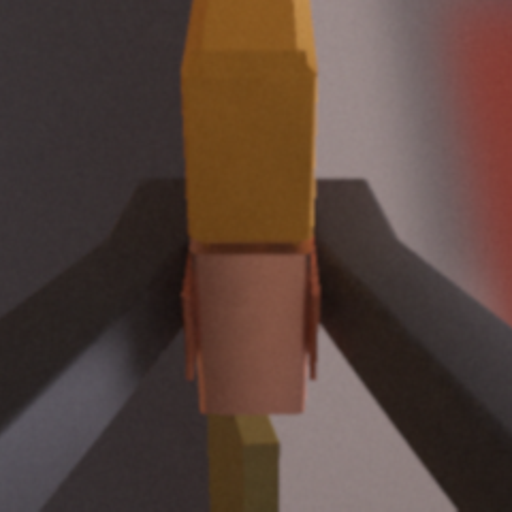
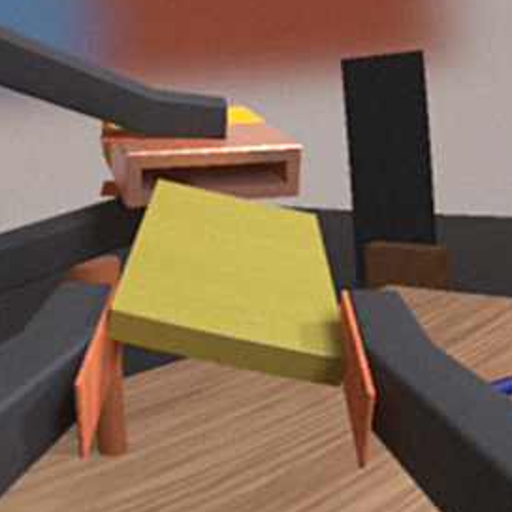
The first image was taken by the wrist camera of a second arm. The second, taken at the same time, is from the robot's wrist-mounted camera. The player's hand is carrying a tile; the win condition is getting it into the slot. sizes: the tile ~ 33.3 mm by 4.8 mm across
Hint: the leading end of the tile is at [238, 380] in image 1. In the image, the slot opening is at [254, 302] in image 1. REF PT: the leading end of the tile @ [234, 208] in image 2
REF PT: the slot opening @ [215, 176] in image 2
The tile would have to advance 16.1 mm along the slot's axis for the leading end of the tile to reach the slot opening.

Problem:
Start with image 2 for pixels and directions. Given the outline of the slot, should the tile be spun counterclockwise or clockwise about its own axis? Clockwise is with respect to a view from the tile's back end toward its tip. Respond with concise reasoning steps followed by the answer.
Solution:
Across its tip, its midline runs from [156, 190] to [312, 225]
Matched to the slot, that would run from [154, 205] to [314, 209]
So it's rolled about 12° clockwise
Answer: counterclockwise
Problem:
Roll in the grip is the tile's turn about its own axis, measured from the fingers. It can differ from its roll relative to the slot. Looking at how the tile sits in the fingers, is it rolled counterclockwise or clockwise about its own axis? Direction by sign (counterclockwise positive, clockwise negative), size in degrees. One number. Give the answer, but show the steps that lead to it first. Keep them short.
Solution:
Across its tip, its midline runs from [156, 190] to [312, 225]
Square in the fingers, that would run from [154, 205] to [314, 209]
So it's rolled about 12° clockwise
Answer: -12
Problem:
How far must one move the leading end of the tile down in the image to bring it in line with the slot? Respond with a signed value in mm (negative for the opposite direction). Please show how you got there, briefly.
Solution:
Tip at [234, 208], slot at [215, 176]
Gap along the axis ≈ 16.1 mm
Pushed straight in, it lands at [215, 186]
Its miss has a component of 9.8 px down in the image
Scale that way ≈ 4.26 px/mm
Offset = 9.8 / 4.26 = 2.3 mm
Answer: -2.3
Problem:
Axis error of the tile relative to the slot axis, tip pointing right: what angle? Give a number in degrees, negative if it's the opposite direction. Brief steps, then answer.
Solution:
Tip at [234, 208]
50 mm back along its center line: [229, 313]
If it were straight, that would be at [323, 309]
The difference has a component of 91.0 px left
At about 6.38 px/mm, that's 91.0 / 6.38 = 14.3 mm
Its back end leans asin(14.3 / 50) = 17° that way, so its tip points right
Answer: 17
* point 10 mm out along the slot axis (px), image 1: [254, 352]
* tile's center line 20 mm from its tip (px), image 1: [239, 486]
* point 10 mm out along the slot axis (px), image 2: [227, 189]
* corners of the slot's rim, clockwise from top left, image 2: [140, 168], [287, 160], [286, 183], [141, 192]
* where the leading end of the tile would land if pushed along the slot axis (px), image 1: [236, 302]
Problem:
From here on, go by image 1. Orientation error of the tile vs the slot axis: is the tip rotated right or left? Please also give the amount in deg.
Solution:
right, 1°
